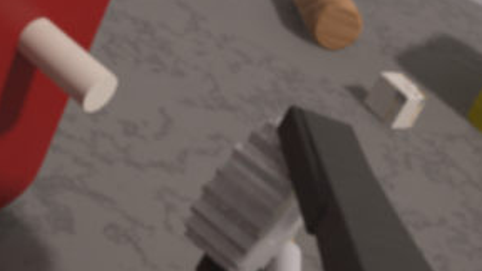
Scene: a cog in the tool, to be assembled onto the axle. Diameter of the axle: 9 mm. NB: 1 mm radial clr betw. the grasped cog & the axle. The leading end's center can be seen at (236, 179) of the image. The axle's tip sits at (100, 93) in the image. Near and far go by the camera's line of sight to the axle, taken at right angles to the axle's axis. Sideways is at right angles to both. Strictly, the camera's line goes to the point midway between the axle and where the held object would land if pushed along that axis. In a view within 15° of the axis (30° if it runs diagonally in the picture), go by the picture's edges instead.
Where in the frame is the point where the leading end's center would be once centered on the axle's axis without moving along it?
(220, 192)

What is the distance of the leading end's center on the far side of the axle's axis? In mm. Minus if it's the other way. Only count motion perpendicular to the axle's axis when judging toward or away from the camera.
2.8

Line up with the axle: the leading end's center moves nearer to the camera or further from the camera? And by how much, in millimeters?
2.8 mm nearer

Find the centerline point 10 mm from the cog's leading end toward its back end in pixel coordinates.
(277, 211)

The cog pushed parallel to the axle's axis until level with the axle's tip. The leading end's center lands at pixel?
(117, 83)

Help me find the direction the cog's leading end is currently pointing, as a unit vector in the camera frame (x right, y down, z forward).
[-0.73, -0.48, 0.49]

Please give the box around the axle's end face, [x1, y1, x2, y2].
[83, 75, 116, 111]

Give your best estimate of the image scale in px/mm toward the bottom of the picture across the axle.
5.0

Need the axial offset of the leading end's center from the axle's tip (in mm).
32.0

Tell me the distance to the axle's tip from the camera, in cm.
16.2 cm
